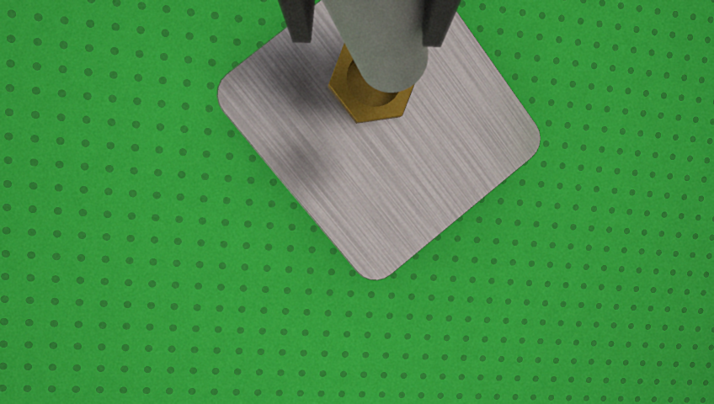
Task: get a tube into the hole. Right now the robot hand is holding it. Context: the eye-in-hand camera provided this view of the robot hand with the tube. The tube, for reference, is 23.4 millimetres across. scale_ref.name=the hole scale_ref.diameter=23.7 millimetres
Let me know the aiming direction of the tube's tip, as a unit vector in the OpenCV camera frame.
[0.19, 0.04, 0.98]
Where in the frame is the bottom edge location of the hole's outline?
(374, 106)
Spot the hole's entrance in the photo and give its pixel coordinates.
(374, 78)
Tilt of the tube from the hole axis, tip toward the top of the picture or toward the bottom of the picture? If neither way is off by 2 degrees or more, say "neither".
Down
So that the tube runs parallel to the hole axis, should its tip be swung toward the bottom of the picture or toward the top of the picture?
Up
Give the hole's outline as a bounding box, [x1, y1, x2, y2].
[346, 49, 401, 106]
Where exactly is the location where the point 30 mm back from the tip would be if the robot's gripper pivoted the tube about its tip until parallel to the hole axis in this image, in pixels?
(416, 28)
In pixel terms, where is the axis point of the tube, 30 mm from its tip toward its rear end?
(380, 14)
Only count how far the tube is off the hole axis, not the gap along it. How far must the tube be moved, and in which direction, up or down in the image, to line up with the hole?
1 mm up
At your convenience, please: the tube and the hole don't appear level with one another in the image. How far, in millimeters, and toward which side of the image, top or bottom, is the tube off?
Toward the bottom, 1 mm
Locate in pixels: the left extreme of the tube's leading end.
(358, 61)
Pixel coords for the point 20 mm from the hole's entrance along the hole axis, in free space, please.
(383, 67)
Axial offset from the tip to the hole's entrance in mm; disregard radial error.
37 mm
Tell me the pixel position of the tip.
(392, 57)
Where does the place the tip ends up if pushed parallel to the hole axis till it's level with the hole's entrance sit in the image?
(374, 80)
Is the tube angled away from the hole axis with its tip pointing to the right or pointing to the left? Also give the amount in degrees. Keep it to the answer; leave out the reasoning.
Right, 18 degrees
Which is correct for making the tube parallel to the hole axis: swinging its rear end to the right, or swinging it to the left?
Right
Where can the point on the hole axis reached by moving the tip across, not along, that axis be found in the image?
(392, 55)
